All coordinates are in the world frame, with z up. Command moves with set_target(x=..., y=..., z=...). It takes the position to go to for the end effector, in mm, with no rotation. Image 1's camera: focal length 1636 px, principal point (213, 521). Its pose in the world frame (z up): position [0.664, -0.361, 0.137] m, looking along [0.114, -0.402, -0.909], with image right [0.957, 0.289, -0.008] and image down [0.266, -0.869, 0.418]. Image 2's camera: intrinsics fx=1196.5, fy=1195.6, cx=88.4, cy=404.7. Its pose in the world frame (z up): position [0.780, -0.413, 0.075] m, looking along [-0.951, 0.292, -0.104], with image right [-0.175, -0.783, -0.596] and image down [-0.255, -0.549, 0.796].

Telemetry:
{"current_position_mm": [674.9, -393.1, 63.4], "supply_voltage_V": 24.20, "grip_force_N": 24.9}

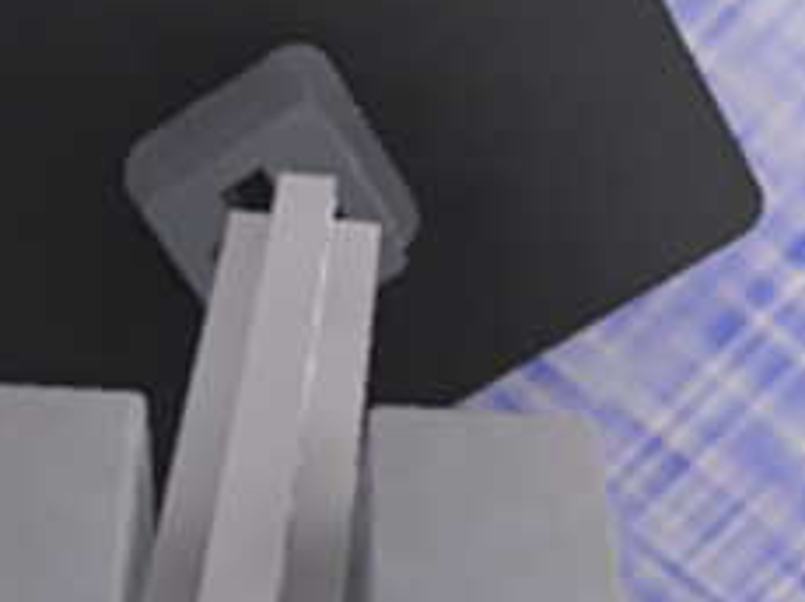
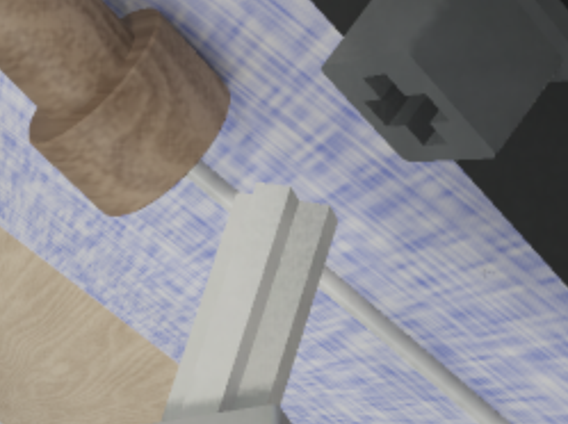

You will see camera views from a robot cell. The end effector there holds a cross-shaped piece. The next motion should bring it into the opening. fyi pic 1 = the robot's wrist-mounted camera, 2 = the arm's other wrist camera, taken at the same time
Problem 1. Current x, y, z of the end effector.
[674.9, -393.1, 63.4]
